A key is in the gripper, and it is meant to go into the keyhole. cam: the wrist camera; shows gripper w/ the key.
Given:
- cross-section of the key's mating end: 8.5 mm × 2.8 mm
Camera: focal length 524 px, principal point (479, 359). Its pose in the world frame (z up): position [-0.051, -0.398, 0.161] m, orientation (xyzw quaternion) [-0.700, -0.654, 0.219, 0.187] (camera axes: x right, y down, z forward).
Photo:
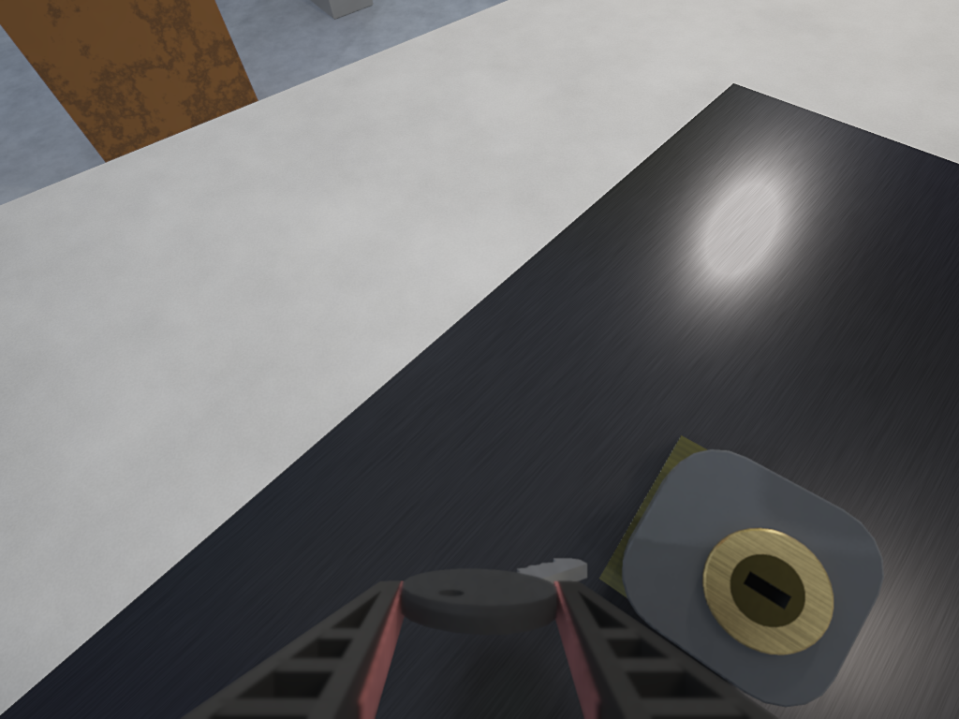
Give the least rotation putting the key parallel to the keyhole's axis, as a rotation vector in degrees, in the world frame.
[-19, -2, 5]
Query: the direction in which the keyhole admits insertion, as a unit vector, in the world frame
[-0.28, 0.23, -0.93]
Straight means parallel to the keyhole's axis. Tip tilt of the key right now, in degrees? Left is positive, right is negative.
-20°
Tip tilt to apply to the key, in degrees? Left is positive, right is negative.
+20°
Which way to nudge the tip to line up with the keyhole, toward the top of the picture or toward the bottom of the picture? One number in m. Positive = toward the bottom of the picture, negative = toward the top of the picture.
0.0046
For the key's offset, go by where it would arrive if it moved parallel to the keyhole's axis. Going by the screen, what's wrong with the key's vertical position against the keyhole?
It's high
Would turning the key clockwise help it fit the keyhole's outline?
Yes.
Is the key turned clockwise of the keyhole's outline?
No.
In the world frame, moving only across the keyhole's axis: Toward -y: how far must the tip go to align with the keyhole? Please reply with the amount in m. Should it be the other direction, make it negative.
-0.0381
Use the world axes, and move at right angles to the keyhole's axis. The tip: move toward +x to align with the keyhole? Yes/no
Yes
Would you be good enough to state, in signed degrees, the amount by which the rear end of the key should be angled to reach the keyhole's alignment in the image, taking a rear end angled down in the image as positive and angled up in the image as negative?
-3°
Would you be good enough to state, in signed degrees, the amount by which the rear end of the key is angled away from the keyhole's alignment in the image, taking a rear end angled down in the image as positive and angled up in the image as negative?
+3°
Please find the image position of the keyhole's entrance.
(767, 590)
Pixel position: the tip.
(574, 565)
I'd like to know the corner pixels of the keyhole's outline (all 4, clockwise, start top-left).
(749, 570), (791, 596), (784, 609), (743, 583)
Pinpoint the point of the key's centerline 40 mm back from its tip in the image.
(465, 601)
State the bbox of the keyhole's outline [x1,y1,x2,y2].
[743, 570, 791, 609]
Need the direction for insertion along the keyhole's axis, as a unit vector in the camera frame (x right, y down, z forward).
[0.27, 0.26, 0.93]
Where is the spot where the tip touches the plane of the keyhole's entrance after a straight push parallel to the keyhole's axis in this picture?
(578, 561)
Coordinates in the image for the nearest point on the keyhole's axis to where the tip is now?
(777, 596)
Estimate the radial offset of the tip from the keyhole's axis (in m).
0.0397 m
